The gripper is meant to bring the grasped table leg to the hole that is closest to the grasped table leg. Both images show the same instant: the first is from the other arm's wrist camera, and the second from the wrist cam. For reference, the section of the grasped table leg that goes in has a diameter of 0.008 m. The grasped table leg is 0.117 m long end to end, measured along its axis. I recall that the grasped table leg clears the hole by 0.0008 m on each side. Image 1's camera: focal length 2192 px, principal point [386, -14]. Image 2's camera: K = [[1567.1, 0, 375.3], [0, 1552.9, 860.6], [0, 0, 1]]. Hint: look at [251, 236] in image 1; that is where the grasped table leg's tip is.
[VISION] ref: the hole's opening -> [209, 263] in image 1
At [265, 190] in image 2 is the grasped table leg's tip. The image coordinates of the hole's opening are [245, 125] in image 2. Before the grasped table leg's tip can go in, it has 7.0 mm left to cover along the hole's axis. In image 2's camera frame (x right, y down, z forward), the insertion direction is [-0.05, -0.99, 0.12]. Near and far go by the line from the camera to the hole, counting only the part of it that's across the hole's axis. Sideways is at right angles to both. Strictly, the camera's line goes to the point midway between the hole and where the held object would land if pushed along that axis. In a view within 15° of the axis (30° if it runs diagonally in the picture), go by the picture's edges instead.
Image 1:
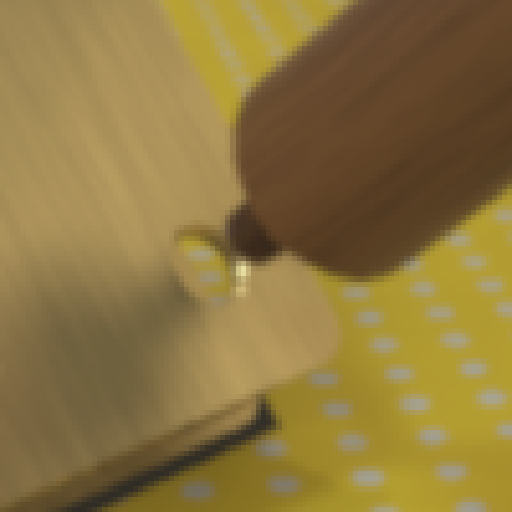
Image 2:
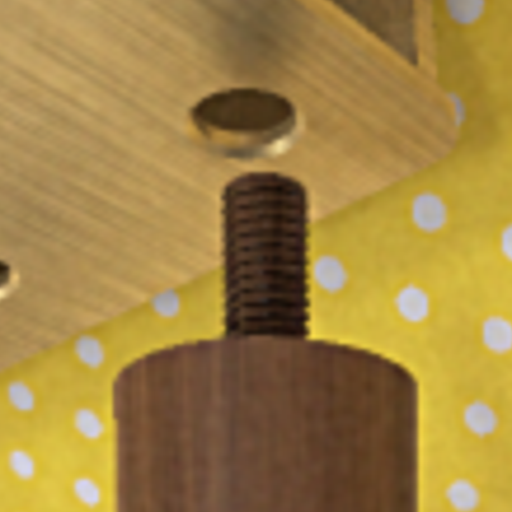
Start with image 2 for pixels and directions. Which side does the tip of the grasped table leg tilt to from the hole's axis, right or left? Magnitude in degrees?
2° right

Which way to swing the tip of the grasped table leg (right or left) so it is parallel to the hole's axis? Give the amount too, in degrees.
2° left

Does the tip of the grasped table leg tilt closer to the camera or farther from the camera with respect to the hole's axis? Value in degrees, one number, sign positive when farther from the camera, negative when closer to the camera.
-5

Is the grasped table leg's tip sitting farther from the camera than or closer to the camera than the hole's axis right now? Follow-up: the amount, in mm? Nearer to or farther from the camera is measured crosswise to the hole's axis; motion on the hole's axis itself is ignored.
0.8 mm closer

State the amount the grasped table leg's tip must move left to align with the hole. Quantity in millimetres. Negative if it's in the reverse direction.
1.5

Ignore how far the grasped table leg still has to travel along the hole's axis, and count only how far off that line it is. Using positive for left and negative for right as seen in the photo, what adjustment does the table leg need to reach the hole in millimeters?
+1.5 mm
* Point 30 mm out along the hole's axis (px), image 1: [350, 144]
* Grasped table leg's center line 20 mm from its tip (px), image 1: [340, 166]
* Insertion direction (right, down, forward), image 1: [-0.59, 0.53, 0.61]
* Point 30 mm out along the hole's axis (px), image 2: [258, 436]
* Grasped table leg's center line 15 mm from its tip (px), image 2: [266, 352]
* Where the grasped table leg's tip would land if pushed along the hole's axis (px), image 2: [261, 119]
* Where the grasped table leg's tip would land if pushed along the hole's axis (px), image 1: [220, 263]
